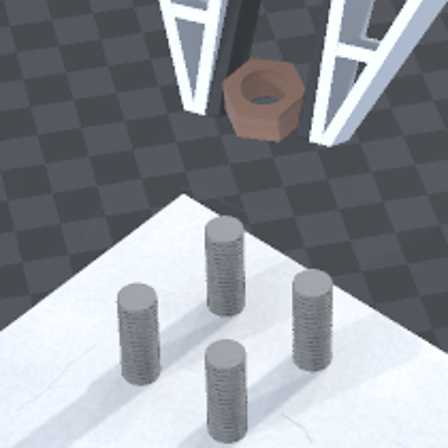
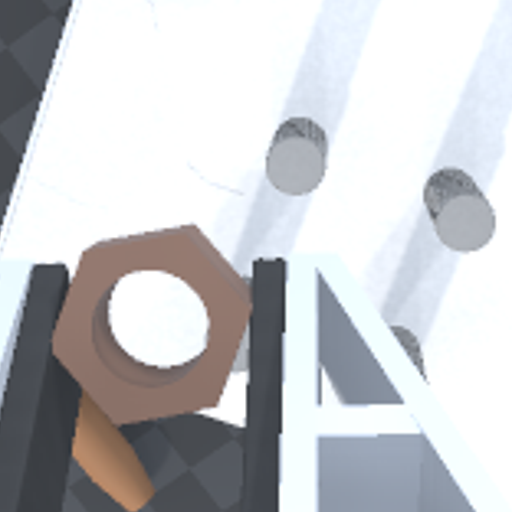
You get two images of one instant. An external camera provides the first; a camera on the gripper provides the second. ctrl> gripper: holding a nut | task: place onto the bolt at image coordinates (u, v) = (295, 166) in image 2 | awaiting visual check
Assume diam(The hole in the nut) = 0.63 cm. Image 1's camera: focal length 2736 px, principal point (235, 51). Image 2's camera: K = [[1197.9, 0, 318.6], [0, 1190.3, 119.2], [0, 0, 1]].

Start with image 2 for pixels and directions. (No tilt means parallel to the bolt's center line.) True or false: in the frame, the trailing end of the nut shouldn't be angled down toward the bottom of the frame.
False
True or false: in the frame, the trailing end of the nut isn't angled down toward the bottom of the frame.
True
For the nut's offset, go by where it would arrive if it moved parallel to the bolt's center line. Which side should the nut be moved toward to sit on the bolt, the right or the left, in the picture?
right
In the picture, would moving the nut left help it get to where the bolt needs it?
No
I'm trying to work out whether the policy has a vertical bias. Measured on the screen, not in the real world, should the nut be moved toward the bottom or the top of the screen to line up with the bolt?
Top
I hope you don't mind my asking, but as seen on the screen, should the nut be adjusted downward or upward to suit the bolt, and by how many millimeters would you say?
Upward, 1.2 mm
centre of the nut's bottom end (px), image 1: (266, 113)
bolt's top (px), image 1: (225, 353)
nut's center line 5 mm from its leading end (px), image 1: (264, 87)
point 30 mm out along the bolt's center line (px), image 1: (220, 197)
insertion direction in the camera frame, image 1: [0.02, 0.77, 0.64]
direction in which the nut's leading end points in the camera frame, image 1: [0.06, 0.70, 0.71]
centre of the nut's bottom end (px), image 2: (163, 312)
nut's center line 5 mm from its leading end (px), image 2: (150, 328)
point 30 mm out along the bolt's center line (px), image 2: (283, 233)
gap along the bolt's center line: 45.9 mm
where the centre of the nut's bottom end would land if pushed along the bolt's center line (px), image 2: (229, 178)
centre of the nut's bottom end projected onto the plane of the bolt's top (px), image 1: (269, 359)
